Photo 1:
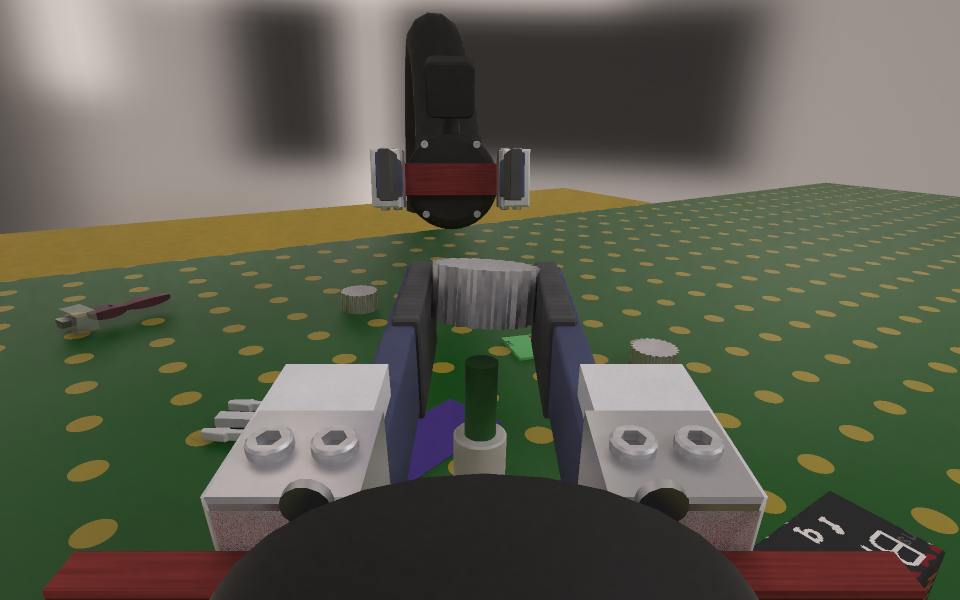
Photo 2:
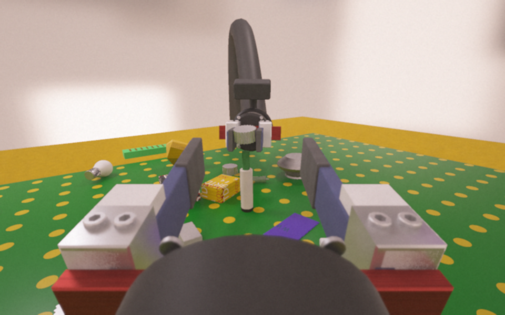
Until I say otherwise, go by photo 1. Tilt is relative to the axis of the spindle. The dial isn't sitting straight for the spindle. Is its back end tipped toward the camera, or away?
Away
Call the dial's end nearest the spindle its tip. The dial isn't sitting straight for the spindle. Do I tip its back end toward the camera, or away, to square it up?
Toward
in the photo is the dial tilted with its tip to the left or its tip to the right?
left
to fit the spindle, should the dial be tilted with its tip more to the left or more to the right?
right
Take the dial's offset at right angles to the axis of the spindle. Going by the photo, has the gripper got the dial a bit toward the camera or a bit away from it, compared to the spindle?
A bit toward the camera, 2.0 mm.
